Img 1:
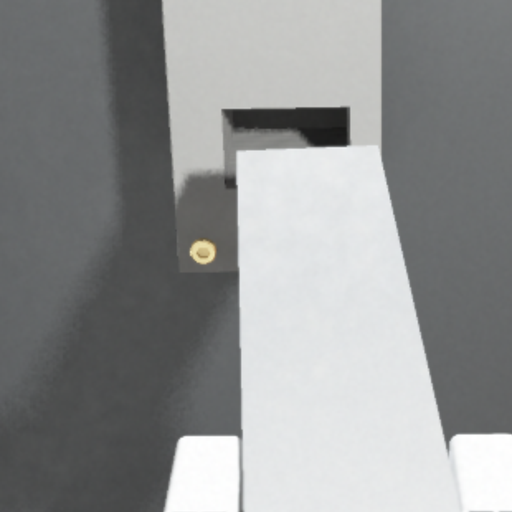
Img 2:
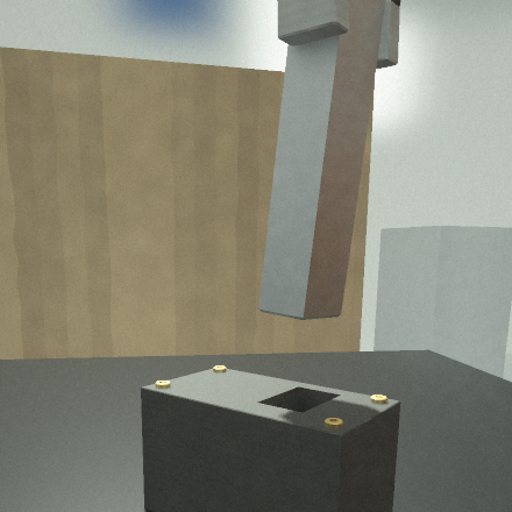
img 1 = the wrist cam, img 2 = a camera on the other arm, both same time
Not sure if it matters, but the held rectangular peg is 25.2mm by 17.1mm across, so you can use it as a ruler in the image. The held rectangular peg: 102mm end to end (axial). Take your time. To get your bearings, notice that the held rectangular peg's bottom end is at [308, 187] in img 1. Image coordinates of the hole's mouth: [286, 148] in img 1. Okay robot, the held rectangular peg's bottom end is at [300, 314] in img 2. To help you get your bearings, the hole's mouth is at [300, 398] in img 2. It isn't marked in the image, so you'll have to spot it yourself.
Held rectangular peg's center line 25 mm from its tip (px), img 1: [316, 259]
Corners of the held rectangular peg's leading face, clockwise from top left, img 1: [241, 153], [372, 147], [372, 221], [245, 227]
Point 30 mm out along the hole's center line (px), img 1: [284, 211]
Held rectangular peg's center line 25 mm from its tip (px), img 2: [310, 238]
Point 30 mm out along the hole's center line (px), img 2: [303, 309]
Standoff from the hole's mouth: 27.7 mm
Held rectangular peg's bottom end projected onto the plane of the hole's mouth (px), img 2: [298, 394]
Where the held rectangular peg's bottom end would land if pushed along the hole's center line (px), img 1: [308, 131]
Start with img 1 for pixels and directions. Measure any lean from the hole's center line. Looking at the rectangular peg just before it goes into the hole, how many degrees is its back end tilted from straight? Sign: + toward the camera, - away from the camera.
-4°
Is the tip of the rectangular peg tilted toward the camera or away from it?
toward
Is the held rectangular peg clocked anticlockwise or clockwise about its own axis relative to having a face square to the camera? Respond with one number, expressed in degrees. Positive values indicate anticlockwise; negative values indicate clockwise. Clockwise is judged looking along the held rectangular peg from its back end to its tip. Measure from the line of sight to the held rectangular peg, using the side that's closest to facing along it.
-5
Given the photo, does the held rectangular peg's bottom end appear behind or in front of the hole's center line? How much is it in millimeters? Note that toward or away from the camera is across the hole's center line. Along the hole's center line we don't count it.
3.7 mm in front
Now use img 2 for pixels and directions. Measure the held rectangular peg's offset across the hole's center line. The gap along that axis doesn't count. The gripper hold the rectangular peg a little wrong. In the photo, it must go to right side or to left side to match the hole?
Right side
